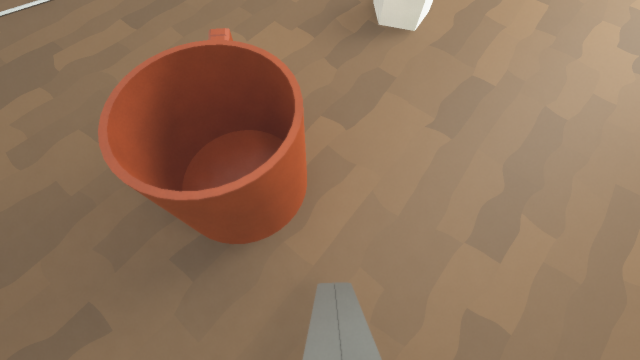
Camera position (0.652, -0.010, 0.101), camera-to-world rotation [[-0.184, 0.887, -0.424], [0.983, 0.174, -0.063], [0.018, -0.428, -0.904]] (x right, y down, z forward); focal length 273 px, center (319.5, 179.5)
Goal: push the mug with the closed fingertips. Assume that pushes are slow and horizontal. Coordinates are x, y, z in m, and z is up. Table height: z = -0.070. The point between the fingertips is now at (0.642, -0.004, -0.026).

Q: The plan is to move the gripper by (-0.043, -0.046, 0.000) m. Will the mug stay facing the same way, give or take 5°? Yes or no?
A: Yes

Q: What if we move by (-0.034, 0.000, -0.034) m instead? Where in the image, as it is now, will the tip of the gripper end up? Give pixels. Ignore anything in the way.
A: (339, 231)

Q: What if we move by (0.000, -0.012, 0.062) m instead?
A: (302, 256)

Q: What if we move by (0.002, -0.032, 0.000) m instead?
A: (262, 277)

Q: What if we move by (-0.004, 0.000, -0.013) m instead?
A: (333, 279)

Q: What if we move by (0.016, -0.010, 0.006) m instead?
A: (303, 323)

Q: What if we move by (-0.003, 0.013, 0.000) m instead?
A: (363, 284)
